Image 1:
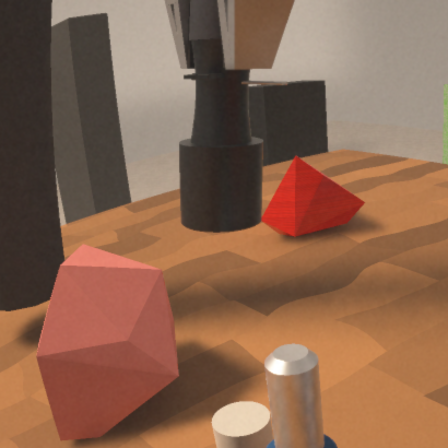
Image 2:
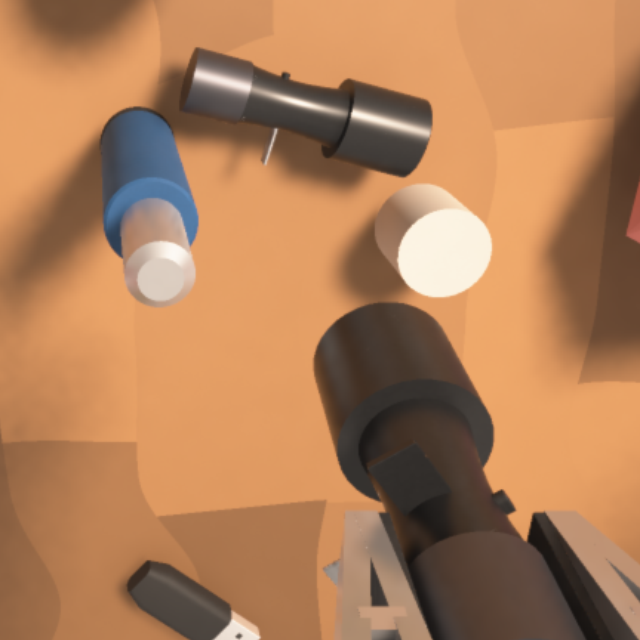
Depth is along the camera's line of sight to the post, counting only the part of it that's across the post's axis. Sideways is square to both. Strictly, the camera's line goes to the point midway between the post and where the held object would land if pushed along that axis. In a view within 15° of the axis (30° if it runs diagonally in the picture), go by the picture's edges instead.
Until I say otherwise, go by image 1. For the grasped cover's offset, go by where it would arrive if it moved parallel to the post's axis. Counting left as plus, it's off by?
12 mm

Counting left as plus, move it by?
-12 mm

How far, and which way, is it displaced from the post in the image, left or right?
12 mm left

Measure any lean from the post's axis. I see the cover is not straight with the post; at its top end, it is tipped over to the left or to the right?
It is tipped to the right.

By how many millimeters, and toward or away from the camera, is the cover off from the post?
27 mm away from the camera.

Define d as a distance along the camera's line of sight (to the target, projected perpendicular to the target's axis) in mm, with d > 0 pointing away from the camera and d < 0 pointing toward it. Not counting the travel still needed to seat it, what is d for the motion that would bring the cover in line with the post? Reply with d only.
-27

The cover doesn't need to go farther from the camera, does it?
No, it doesn't.
